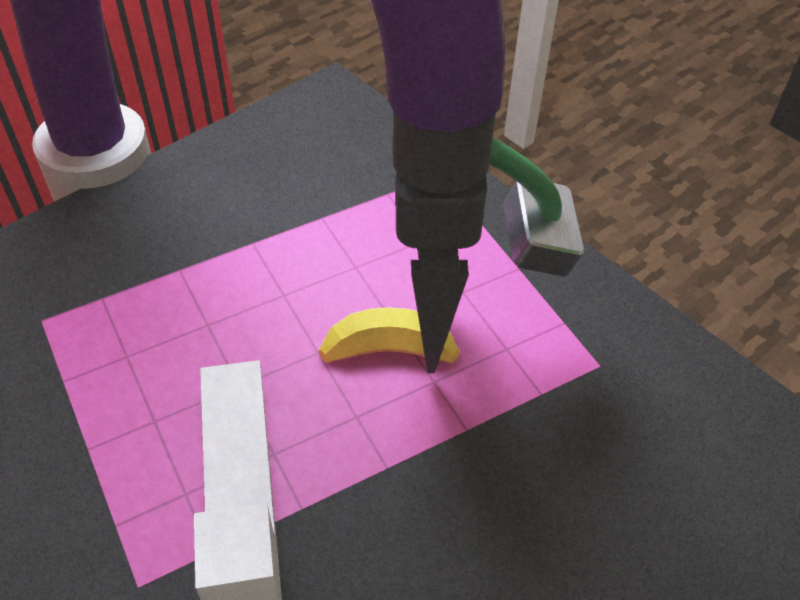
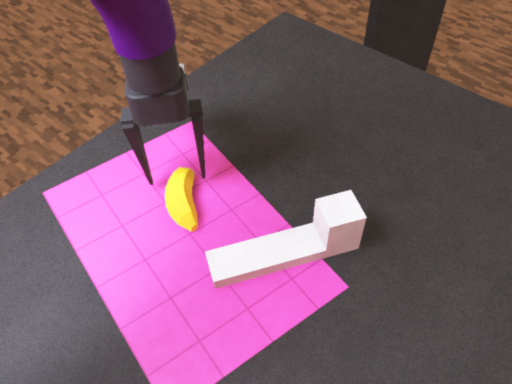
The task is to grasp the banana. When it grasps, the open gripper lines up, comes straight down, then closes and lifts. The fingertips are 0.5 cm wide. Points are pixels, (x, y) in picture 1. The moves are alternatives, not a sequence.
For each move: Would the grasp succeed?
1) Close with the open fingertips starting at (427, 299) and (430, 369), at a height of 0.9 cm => Yes.
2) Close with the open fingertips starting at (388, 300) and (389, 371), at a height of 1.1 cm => Yes.
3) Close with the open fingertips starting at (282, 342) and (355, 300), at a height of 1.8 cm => No.
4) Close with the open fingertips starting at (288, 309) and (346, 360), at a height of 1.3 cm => No.
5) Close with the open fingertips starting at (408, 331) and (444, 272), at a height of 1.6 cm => No.
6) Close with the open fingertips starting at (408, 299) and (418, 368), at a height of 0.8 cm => Yes.
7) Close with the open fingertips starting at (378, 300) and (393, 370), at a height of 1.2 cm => Yes.
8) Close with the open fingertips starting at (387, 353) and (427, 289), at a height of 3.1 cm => No.
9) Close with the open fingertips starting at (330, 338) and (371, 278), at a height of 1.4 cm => No.
